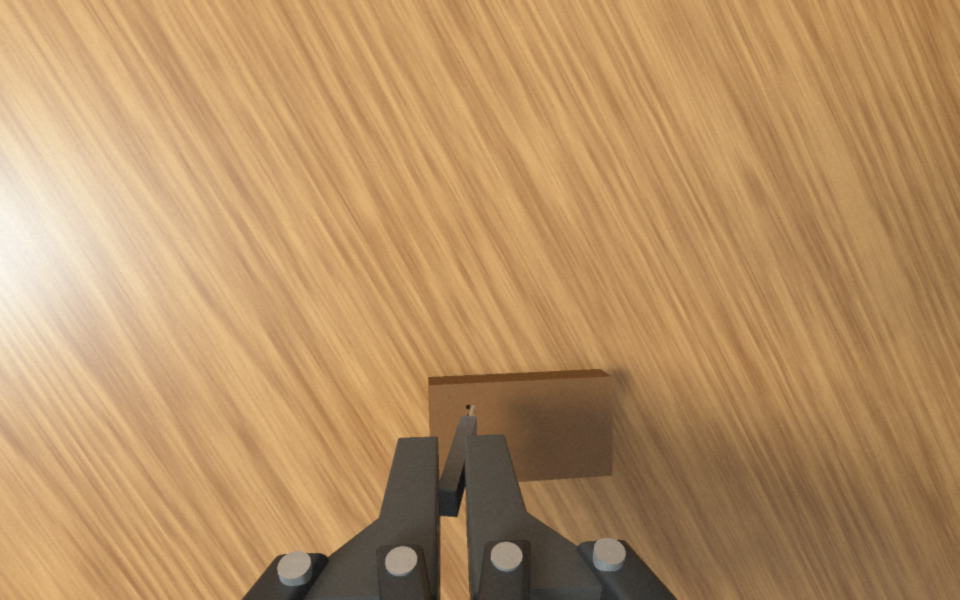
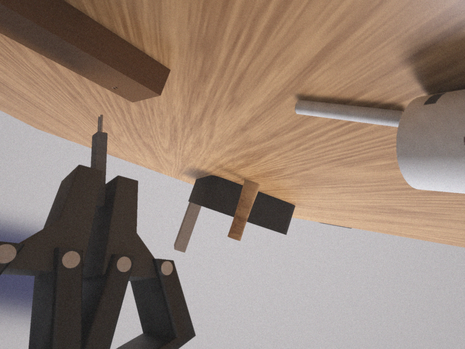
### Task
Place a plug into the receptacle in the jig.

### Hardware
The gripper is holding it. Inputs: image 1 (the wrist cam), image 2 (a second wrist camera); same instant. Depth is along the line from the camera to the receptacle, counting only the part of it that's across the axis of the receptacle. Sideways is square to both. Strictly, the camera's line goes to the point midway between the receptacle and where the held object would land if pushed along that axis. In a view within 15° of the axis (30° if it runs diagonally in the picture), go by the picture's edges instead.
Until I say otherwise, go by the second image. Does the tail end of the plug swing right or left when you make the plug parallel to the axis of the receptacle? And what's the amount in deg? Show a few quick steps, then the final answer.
Tip at [100, 115]
30 mm back along its center line: [97, 197]
If it were straight, that would be at [68, 192]
The difference has a component of 27.8 px right
At about 3.09 px/mm, that's 27.8 / 3.09 = 9.0 mm
Its tail end leans asin(9.0 / 30) = 17° that way, so its tip points left
So: 17 degrees left

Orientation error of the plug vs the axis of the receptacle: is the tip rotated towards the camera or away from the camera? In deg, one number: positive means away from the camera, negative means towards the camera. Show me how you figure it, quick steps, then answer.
If it were straight, the plug would be seen about 81° from end-on
It's seen about 71° from end-on
Its tail end leans 81 - 71 = 10° towards the camera, so its tip points away from the camera
So: 10

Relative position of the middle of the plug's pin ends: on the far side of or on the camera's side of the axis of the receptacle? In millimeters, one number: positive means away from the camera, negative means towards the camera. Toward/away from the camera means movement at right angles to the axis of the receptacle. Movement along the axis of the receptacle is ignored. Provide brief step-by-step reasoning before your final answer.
The second image: tip at [100, 115], receptacle at [115, 87]
The first image: tip at [473, 411], receptacle at [468, 411]
Let g be the gap along the axis, d the offset away from the second image's camera, and s the offset to the right in the second image
s ≈ -0.8 mm
In the second image it looks 11.6 mm out along the axis: 0.97 g + 0.25 d = 11.6
In the first image it looks 0.4 mm out along the axis: 0.29 g - 0.95 d - 0.11 s = 0.4
Solving: g = 11.2 mm, d = 3.1 mm
So: 3.1
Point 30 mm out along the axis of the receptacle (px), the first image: [483, 452]
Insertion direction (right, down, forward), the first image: [-0.12, -0.09, 0.99]
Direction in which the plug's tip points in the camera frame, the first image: [0.14, -0.33, 0.94]
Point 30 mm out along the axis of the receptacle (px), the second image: [82, 164]
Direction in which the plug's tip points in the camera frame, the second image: [-0.02, -0.99, 0.15]
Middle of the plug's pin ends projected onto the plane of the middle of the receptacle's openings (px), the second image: [112, 88]
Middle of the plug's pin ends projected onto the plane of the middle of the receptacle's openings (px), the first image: [468, 399]
